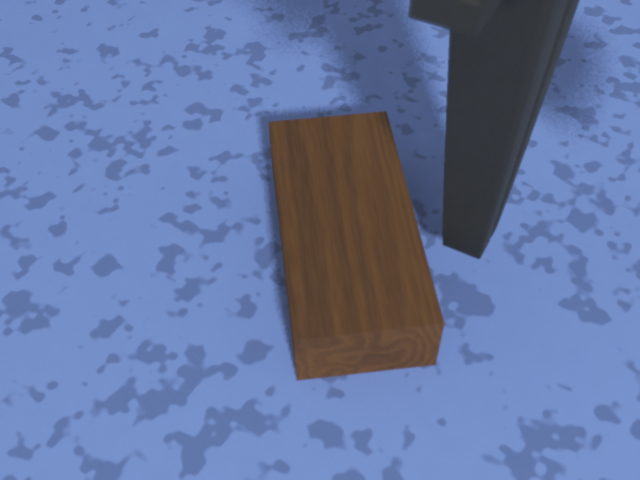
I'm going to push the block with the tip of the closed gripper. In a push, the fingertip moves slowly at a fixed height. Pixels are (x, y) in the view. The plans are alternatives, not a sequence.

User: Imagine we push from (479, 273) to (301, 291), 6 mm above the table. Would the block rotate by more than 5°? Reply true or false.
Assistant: true

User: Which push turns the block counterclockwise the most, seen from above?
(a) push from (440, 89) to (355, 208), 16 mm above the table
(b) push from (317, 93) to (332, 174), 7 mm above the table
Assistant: (a)

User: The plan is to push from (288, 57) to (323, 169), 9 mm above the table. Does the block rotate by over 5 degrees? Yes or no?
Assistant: No

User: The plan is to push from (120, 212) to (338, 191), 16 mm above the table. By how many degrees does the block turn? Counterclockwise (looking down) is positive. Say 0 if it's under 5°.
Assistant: -30

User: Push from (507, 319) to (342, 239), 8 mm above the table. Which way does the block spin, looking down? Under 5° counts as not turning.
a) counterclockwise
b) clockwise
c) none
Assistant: b

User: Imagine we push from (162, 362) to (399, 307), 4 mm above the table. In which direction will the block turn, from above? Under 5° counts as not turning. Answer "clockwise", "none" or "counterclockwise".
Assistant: counterclockwise

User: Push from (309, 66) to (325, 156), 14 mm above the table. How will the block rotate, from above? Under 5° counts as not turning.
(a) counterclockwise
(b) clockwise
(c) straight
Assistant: c

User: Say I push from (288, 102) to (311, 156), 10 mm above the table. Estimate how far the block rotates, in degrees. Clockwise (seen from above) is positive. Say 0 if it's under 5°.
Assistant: 0
